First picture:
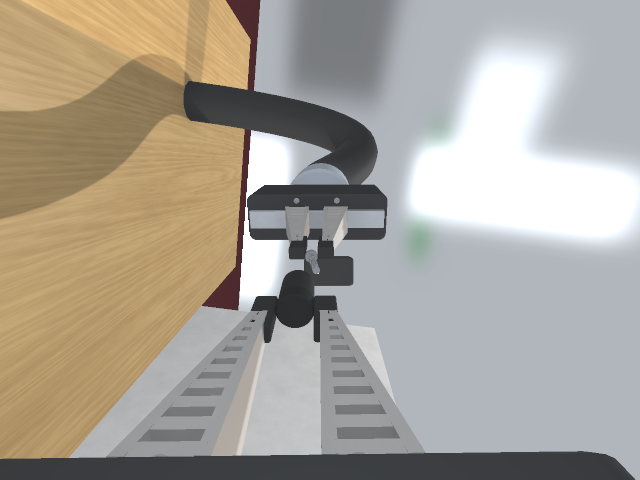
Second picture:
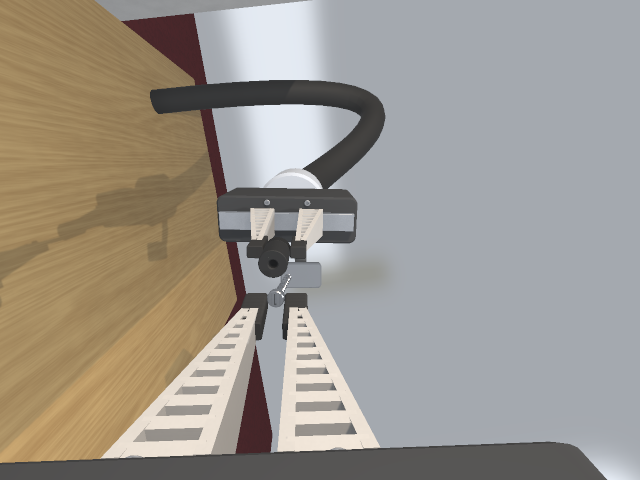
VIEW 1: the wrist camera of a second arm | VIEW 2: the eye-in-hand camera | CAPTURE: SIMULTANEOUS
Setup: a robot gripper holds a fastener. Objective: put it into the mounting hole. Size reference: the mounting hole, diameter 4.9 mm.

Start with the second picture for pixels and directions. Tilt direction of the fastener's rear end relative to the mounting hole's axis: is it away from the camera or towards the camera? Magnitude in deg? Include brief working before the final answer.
If it were straight, the fastener would be seen about 23° from end-on
It's seen about 22° from end-on
Its rear end leans 23 - 22 = 1° towards the camera, so its tip points away from the camera
Answer: 1° towards
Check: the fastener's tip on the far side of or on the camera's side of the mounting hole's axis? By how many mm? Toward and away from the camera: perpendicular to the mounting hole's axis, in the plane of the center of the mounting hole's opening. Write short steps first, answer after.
Tip at (288, 277), mounting hole at (272, 264)
Gap along the axis ≈ 8.9 mm
Pushed straight in, it lands at (289, 270)
Its miss has a component of 2.2 px away from the camera
Scale that way ≈ 1.71 px/mm
Offset = 2.2 / 1.71 = 1.3 mm
Answer: 1.3 mm to the far side
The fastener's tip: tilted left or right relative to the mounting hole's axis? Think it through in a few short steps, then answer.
Tip at (288, 277)
20 mm back along its center line: (279, 291)
If it were straight, that would be at (284, 294)
The difference has a component of 5.6 px left
At about 2.18 px/mm, that's 5.6 / 2.18 = 2.6 mm
Its rear end leans asin(2.6 / 20) = 7° that way, so its tip points right
Answer: Right
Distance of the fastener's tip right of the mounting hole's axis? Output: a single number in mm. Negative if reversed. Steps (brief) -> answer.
Tip at (288, 277), mounting hole at (272, 264)
Gap along the axis ≈ 8.9 mm
Pushed straight in, it lands at (289, 270)
Its miss has a component of 17.5 px right
Scale that way ≈ 1.84 px/mm
Offset = 17.5 / 1.84 = 9.5 mm
Answer: 9.5
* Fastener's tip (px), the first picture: (316, 270)
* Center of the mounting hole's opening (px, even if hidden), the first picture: (298, 284)
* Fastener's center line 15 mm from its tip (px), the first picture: (313, 262)
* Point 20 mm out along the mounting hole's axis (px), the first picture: (300, 269)
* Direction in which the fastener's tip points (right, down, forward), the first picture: [0.12, 0.23, -0.97]
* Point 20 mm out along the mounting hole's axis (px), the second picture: (267, 279)
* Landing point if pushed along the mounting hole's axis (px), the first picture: (316, 277)
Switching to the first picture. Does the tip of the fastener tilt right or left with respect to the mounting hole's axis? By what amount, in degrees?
6° right
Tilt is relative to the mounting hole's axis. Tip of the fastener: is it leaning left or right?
Right.
